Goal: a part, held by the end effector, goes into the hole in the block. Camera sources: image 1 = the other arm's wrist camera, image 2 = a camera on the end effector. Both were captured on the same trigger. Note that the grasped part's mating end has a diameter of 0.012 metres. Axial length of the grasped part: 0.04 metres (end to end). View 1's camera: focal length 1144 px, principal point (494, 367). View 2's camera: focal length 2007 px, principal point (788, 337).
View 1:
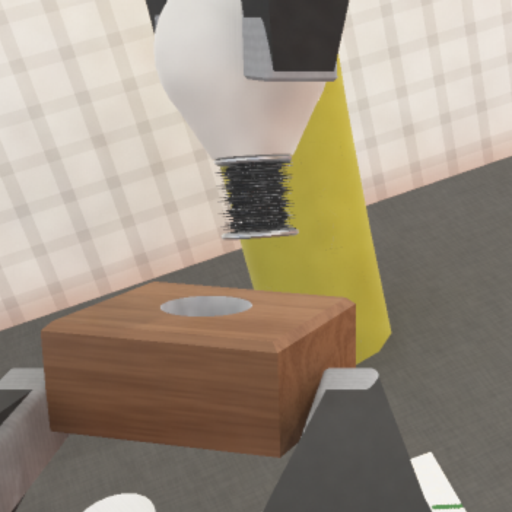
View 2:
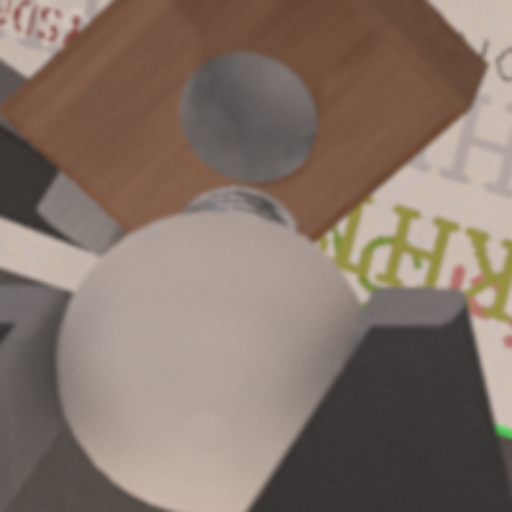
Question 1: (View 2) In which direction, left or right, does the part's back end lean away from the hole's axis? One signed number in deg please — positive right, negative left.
9.6
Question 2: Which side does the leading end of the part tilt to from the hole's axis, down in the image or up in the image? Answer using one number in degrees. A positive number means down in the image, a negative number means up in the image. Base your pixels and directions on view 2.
-0.4
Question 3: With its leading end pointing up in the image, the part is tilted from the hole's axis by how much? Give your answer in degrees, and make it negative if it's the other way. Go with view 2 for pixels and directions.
0.4
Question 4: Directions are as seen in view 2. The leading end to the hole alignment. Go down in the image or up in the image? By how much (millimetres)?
Up, 9.1 mm
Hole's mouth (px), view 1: (206, 305)
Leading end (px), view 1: (260, 237)
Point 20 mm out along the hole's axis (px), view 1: (200, 170)
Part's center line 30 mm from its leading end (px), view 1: (241, 33)
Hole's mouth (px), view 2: (248, 118)
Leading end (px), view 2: (238, 241)
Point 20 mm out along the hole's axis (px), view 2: (196, 190)
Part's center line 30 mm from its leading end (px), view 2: (215, 379)
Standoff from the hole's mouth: 9.5 mm
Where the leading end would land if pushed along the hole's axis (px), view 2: (260, 205)
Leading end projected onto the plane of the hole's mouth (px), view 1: (262, 298)
